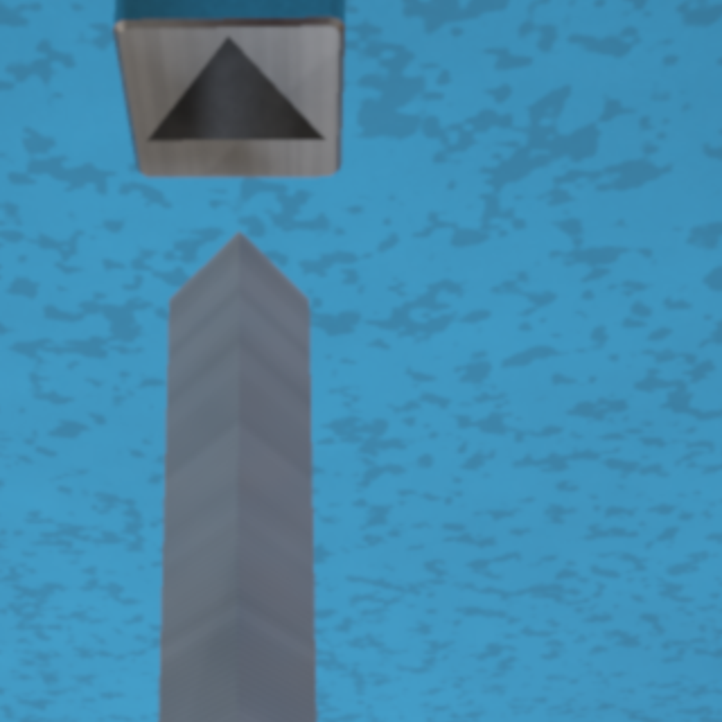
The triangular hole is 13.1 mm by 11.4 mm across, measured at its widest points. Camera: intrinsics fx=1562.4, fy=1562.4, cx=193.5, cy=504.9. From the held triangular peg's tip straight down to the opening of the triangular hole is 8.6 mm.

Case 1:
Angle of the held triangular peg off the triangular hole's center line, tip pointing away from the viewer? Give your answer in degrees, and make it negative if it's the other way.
1
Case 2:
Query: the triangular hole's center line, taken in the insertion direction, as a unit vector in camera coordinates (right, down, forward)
[0.04, -0.92, 0.40]
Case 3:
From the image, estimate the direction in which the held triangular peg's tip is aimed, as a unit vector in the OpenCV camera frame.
[0.02, -0.91, 0.41]
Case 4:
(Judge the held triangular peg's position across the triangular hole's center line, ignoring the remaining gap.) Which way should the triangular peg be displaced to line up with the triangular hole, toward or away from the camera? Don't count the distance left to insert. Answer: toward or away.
toward
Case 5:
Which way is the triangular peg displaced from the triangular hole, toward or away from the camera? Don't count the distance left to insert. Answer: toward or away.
away
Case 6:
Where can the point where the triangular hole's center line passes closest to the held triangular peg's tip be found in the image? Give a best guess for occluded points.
(229, 209)
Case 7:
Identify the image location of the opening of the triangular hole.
(233, 107)
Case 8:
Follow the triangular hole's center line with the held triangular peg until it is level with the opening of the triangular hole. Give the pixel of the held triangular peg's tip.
(242, 180)
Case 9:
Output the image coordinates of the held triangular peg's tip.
(239, 277)
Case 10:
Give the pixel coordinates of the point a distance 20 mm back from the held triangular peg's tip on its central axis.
(238, 526)
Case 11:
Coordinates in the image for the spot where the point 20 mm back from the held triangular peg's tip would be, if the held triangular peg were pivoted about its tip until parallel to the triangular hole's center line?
(230, 527)
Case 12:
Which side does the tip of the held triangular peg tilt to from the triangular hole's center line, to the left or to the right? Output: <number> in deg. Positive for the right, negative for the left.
-1
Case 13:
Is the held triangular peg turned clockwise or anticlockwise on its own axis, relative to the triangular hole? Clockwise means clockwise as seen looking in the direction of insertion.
clockwise
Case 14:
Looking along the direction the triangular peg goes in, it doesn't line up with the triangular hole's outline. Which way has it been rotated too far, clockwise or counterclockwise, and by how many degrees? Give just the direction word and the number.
clockwise 2
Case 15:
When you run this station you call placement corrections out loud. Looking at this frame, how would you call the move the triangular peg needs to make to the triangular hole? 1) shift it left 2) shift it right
1
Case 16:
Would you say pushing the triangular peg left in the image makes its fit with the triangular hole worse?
No
